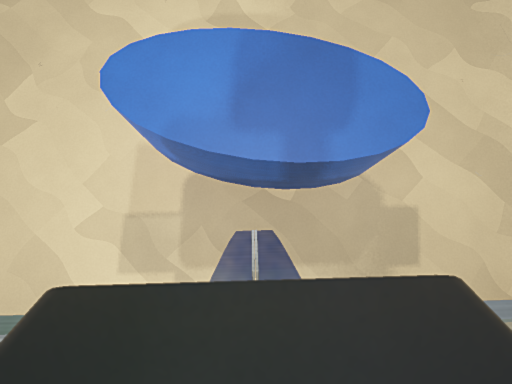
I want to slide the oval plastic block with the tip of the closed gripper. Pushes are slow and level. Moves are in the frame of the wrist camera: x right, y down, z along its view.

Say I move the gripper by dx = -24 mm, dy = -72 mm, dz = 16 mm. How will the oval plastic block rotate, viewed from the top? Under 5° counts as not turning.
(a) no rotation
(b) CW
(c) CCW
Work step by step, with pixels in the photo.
The push goes from (254, 235) to (206, 82).
In the photo, it goes mostly up.
The center of mass is at (260, 118). Projected to the push's height, it's at (260, 124).
The push's line passes left of the center of mass.
Pushing up, left of the center of mass, turns it clockwise.
Answer: b

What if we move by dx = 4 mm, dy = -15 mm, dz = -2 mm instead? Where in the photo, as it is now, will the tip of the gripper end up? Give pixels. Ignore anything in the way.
(262, 199)
